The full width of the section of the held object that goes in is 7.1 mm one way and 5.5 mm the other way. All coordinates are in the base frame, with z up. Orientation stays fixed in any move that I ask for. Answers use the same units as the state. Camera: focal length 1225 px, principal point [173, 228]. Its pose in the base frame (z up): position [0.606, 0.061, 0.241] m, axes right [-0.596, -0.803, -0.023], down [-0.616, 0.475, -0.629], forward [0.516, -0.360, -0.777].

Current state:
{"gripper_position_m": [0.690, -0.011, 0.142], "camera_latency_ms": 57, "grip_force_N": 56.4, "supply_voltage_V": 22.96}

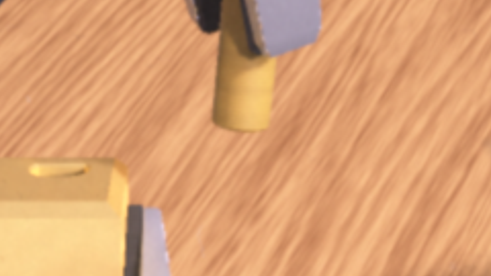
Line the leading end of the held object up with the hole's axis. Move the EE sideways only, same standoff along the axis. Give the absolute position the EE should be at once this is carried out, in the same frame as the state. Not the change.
[0.707, 0.004, 0.140]

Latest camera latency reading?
57 ms
